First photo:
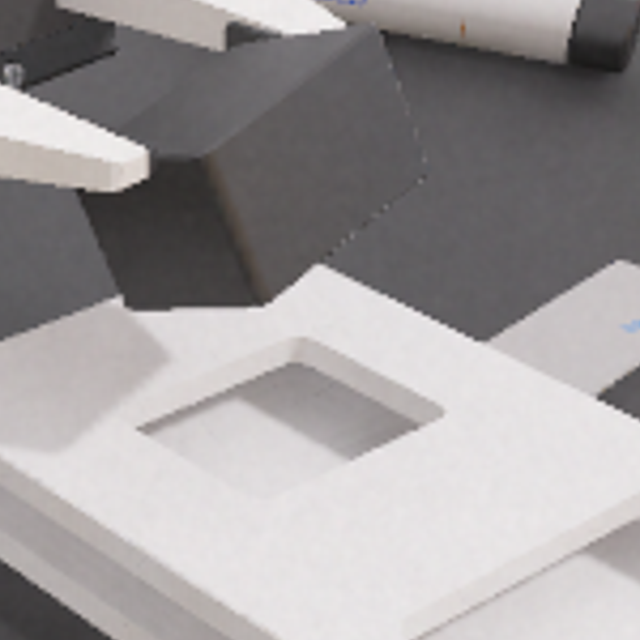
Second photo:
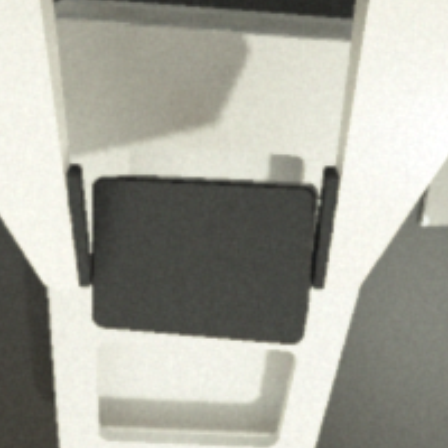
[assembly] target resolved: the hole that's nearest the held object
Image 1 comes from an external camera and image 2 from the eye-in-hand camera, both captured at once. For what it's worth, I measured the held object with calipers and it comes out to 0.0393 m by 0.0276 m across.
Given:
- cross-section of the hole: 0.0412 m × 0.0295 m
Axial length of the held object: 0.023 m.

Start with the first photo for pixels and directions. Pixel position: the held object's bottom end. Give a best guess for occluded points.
(277,242)
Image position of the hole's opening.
(281,412)
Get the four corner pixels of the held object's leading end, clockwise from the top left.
(126,311), (288,185), (431,172), (265,307)
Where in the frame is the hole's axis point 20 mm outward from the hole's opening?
(300,290)
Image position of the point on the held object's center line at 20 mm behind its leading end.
(227,114)
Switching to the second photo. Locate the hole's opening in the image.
(212,208)
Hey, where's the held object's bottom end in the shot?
(218,246)
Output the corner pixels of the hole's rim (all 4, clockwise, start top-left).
(128,144), (308,156), (287,264), (126,255)
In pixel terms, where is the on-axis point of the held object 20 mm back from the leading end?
(200,259)
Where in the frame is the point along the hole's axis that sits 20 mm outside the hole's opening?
(216,252)
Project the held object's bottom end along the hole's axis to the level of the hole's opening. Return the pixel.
(213,189)
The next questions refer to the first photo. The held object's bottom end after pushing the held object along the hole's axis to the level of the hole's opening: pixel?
(254,398)
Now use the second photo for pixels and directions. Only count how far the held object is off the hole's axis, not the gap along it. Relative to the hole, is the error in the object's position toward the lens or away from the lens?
Toward the lens
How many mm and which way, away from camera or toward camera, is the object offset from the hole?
5.0 mm toward the camera.
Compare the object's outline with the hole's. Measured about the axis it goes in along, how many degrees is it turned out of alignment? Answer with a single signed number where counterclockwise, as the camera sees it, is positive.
+4.3 degrees
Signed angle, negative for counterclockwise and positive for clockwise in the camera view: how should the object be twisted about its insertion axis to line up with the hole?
4.3°
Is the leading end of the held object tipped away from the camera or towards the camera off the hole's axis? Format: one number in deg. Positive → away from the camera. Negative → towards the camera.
26.0
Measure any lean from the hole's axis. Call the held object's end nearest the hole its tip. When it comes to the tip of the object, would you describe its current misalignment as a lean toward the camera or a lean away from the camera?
Away
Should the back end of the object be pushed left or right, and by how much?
Right, 9.8°
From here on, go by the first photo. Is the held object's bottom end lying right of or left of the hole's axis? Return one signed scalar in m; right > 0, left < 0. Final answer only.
-0.0041
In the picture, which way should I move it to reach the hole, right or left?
right
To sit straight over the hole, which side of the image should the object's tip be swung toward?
Left
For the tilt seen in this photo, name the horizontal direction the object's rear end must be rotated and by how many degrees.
Right, 27.4°
